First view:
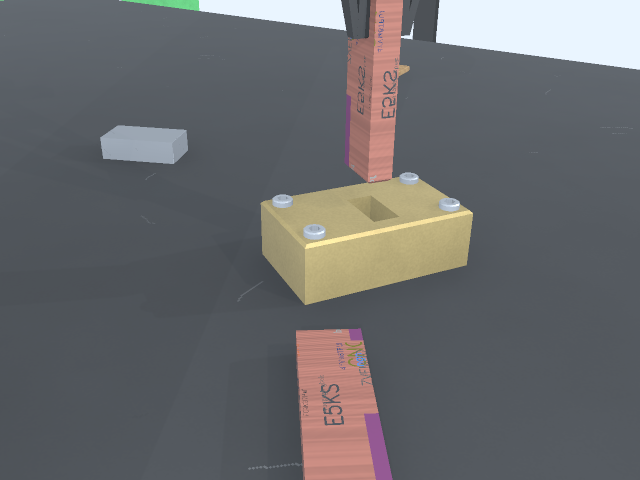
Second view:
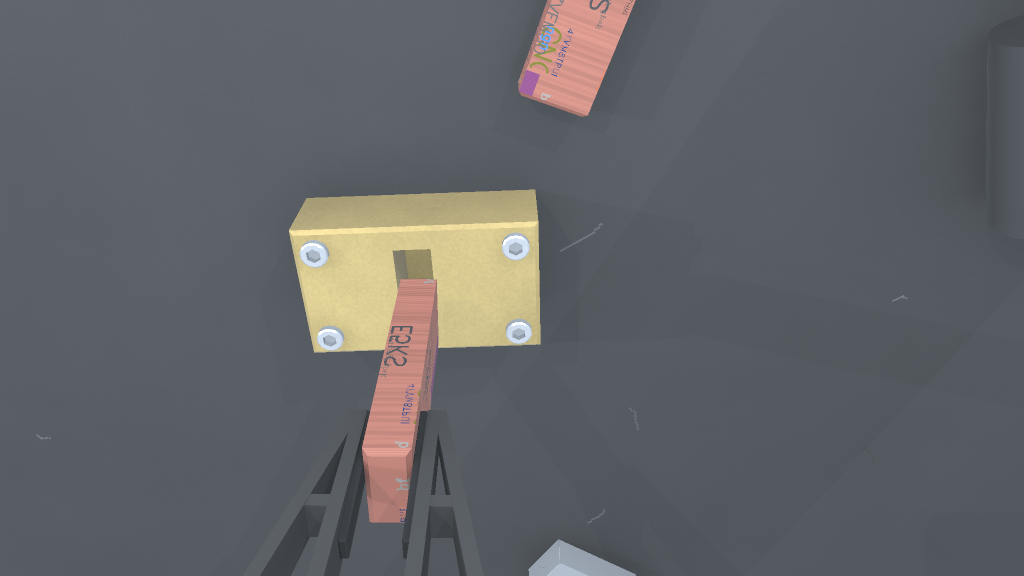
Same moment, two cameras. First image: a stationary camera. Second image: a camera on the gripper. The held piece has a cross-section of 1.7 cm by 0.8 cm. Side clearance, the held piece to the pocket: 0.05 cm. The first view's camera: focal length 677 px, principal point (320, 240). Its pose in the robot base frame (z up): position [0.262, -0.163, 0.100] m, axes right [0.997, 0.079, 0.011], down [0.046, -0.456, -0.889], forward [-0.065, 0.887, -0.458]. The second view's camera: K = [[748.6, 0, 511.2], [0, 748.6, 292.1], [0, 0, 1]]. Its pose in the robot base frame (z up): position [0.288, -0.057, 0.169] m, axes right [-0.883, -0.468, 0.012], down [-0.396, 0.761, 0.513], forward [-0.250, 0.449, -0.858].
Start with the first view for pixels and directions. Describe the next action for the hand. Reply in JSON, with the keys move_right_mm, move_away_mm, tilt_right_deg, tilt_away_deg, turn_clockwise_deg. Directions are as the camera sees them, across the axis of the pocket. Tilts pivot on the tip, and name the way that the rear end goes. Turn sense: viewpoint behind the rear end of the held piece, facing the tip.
{"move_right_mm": 2.1, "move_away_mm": 1.2, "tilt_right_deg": 0, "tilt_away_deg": 0, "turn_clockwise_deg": -3}
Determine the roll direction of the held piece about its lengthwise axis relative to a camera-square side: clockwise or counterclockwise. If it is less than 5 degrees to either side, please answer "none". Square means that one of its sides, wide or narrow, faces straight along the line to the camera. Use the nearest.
Counterclockwise
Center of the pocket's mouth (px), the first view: (372, 208)
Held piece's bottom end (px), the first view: (367, 173)
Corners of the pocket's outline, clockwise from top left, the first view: (346, 200), (371, 195), (399, 216), (374, 221)
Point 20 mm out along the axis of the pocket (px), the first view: (375, 148)
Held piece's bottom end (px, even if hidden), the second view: (420, 309)
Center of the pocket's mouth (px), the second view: (415, 282)
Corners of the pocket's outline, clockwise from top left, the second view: (392, 250), (430, 249), (437, 313), (400, 314)
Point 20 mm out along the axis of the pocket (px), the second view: (406, 328)
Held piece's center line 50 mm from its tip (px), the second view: (393, 463)
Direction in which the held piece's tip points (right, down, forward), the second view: [-0.01, -0.51, 0.86]
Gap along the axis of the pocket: 12.2 mm
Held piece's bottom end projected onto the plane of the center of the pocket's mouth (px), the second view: (425, 282)
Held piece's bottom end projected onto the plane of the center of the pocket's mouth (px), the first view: (365, 209)
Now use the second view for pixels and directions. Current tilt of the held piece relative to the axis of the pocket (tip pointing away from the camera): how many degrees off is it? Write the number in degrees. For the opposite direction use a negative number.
0
